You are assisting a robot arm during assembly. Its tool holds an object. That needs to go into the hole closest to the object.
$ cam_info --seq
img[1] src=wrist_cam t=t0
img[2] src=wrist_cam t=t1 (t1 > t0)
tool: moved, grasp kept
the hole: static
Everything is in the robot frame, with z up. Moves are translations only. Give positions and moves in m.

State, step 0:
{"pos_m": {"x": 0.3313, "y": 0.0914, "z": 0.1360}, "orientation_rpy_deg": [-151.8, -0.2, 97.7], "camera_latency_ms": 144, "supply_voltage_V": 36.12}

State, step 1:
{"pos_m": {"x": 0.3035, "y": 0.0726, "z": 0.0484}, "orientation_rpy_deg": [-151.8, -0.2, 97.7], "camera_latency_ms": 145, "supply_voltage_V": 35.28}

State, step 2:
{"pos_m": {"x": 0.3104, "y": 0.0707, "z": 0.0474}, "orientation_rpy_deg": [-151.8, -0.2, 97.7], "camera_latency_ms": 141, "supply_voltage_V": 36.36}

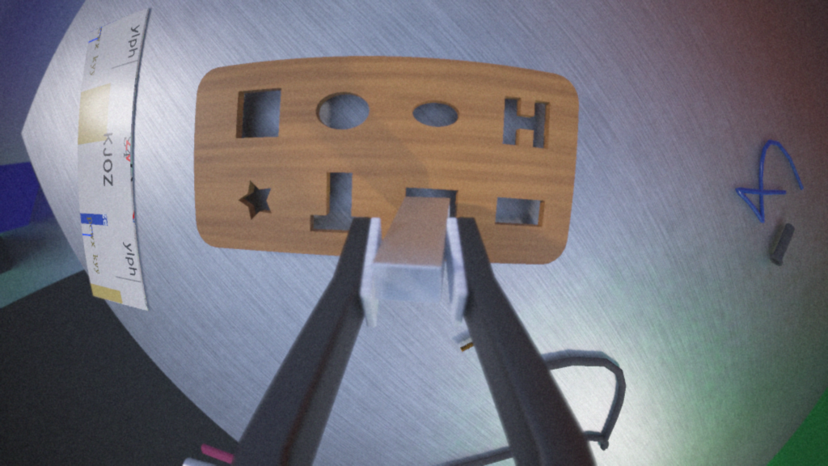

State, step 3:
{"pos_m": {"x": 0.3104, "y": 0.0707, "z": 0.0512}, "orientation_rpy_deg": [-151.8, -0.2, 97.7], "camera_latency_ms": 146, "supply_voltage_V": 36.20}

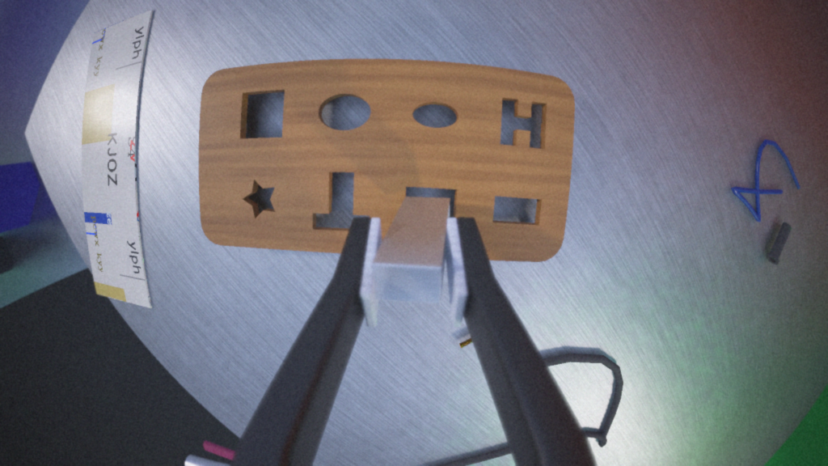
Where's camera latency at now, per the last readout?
146 ms
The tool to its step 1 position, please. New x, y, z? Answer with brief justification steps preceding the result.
Now at {"x": 0.3104, "y": 0.0707, "z": 0.0512}
Move by {"x": -0.0069, "y": 0.0019, "z": -0.0028}
x: 0.3104 - 0.0069 = 0.3035
y: 0.0707 + 0.0019 = 0.0726
z: 0.0512 - 0.0028 = 0.0484
So: {"x": 0.3035, "y": 0.0726, "z": 0.0484}
